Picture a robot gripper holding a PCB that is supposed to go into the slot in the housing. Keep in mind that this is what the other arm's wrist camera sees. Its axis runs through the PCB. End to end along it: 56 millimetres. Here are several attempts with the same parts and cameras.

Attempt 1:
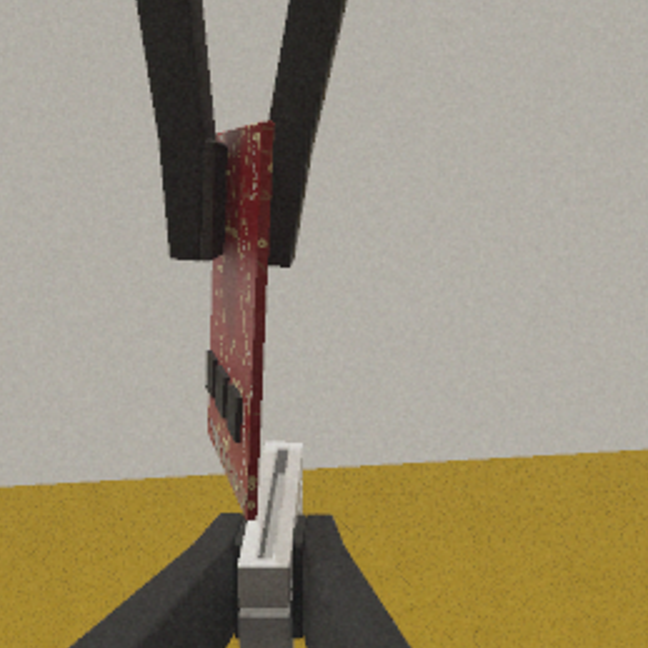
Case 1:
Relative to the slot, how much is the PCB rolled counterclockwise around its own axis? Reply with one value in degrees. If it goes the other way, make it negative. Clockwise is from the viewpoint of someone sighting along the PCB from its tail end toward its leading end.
+14.5
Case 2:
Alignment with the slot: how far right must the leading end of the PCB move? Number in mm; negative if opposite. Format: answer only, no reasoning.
+7.9
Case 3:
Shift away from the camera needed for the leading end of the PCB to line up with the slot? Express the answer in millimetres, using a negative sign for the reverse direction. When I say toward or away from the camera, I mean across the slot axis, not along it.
+2.7
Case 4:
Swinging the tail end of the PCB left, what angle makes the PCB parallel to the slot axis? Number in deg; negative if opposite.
+3.3
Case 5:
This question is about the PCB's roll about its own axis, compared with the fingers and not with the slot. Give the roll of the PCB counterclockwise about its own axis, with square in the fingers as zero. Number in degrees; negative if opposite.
+14.5
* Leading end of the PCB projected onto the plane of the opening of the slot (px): [229, 502]

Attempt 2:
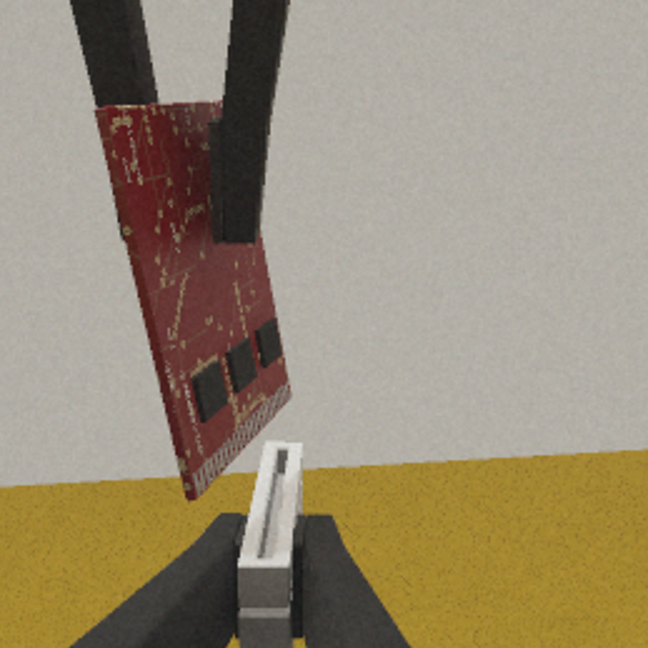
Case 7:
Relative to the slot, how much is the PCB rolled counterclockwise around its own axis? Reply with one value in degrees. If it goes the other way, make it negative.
-14.8
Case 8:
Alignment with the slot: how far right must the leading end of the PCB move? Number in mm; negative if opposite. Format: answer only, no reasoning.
+4.8
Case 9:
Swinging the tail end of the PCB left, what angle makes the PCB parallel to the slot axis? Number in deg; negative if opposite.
-9.9
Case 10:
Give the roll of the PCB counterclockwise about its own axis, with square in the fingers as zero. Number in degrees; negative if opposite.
-16.9
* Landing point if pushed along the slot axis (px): [247, 495]

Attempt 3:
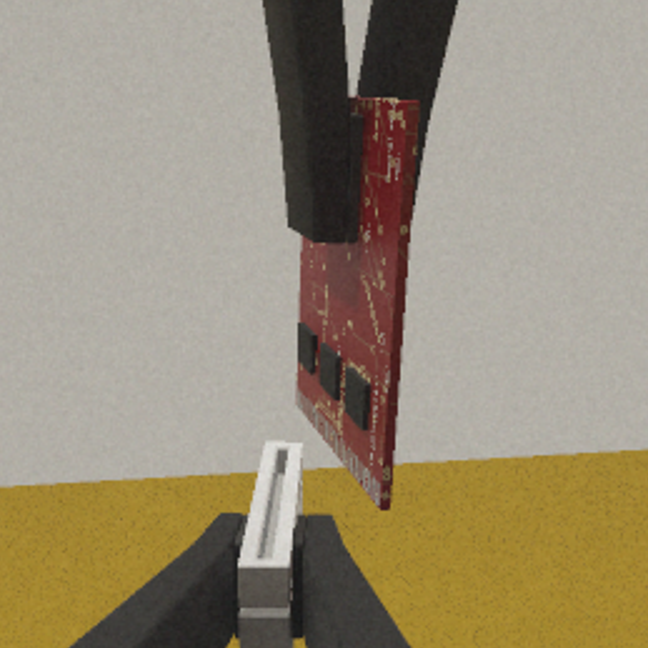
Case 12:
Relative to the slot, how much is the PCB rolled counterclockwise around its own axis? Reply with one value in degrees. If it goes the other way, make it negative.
+17.3
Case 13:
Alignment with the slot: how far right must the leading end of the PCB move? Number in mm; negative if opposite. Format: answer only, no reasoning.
-10.6
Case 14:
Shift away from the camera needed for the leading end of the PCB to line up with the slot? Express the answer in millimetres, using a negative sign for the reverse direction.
+6.4
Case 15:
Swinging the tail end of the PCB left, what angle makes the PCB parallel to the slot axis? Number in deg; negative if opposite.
+1.8
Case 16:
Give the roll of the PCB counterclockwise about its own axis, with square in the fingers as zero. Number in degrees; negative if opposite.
0.0
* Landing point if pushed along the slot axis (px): [335, 509]

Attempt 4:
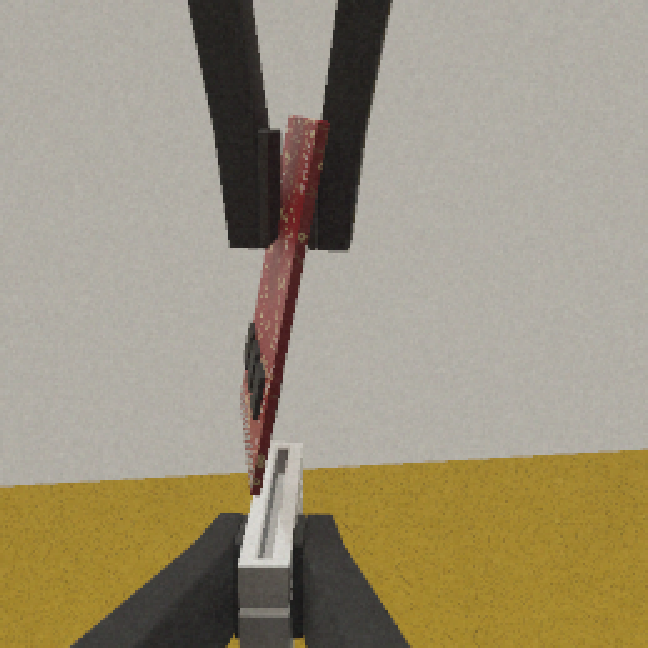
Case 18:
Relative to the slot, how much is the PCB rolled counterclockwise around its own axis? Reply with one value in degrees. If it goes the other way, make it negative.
+7.8
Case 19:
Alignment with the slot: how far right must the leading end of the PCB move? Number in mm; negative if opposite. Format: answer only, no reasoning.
+4.6
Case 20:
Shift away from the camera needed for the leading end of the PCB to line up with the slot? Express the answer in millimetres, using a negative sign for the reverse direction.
-4.4
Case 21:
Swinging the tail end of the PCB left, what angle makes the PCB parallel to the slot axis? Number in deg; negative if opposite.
+10.5
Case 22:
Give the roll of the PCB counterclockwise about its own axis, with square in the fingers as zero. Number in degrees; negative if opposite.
+11.3
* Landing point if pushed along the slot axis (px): [249, 485]

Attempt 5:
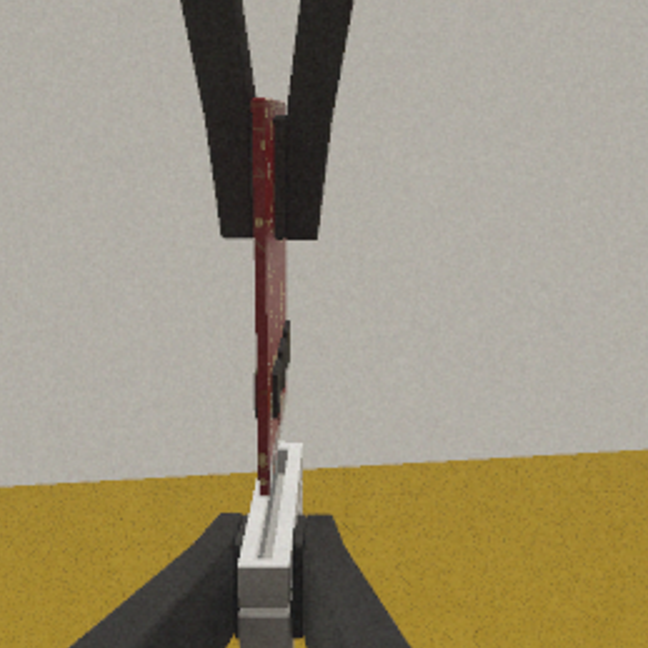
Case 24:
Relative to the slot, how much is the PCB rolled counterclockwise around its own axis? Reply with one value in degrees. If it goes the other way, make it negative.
0.0
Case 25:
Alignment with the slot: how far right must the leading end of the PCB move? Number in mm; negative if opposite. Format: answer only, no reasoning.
0.0
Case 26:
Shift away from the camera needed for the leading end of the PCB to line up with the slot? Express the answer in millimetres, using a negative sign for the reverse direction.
0.0
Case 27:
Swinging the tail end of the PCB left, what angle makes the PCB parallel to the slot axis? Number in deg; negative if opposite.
0.0
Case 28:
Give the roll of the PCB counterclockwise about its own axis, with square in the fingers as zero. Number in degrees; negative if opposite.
0.0
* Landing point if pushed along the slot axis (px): [275, 494]

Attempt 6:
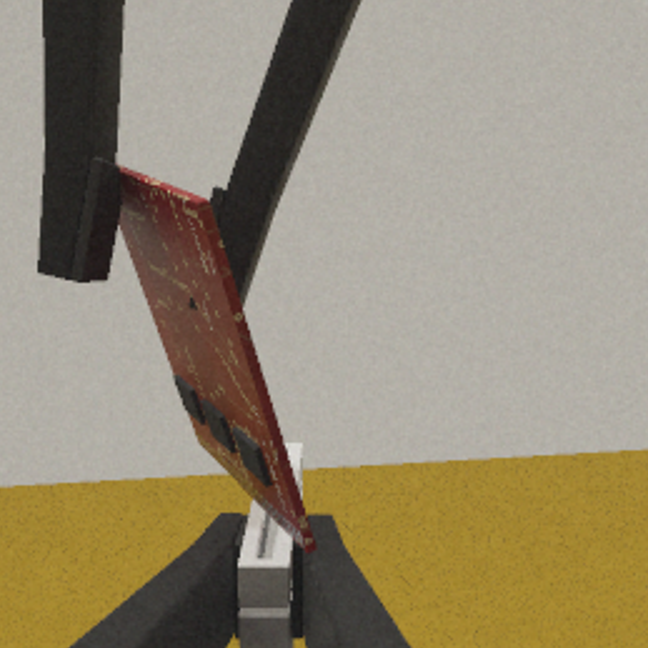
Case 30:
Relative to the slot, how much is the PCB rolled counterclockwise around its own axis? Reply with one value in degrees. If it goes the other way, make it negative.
+28.1
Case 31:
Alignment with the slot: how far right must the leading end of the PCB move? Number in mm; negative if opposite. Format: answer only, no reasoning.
+4.1
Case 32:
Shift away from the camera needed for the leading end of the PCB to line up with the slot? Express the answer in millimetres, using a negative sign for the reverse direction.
+1.5
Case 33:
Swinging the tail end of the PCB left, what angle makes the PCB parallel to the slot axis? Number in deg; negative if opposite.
-14.8
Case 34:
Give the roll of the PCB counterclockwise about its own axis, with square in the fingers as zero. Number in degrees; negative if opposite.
+33.0
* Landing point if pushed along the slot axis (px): [251, 498]

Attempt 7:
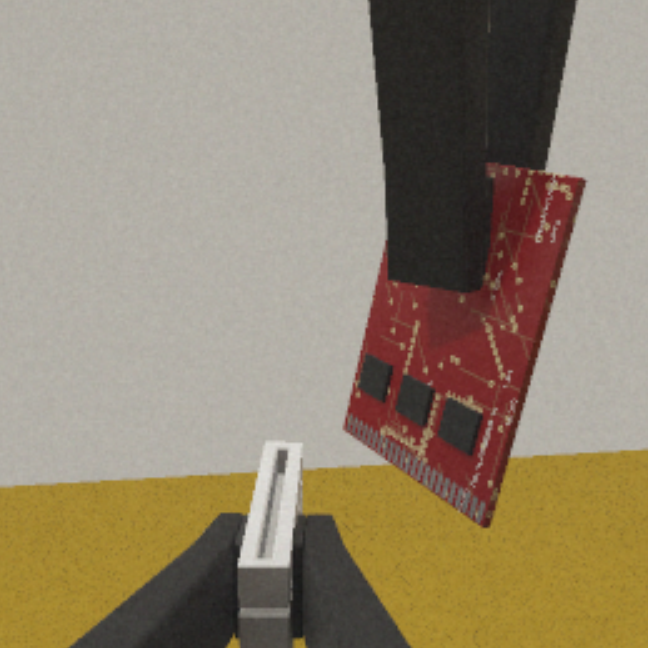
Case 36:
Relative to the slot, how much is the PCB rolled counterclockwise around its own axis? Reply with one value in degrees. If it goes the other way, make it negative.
+28.3
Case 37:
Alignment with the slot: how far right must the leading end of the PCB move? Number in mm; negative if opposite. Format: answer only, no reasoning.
-23.8
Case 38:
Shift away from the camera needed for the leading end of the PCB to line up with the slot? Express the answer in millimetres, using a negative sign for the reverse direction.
-4.6
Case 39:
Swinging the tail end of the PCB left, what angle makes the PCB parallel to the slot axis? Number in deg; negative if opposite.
+11.5
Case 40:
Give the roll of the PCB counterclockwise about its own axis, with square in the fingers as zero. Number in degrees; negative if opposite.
-21.0
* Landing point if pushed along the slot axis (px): [407, 486]

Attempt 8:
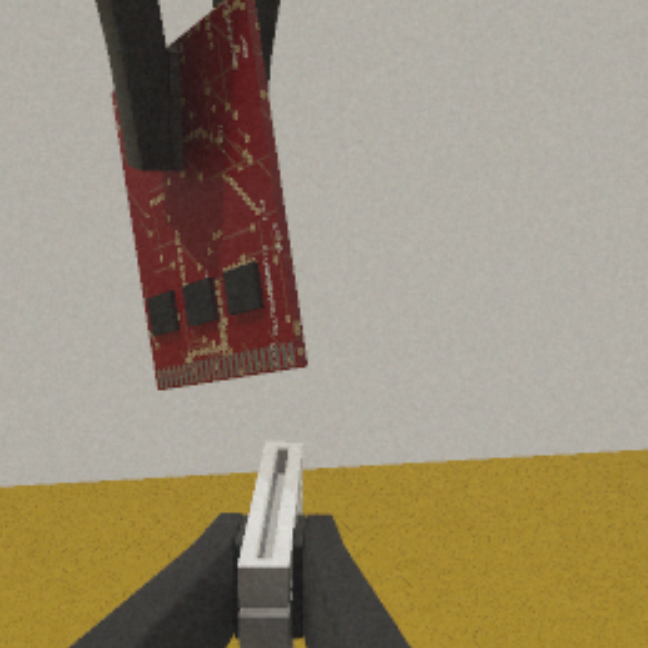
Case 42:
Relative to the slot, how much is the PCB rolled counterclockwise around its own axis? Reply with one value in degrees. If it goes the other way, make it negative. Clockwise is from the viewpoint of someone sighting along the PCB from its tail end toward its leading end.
+38.2
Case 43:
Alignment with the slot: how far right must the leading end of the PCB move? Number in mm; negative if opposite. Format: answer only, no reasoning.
+8.4
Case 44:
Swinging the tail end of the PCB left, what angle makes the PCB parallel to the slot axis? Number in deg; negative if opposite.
-7.3
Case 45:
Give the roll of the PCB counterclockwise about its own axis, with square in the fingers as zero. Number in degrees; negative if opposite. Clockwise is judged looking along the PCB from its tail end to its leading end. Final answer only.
+16.9
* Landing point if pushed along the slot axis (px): [227, 494]
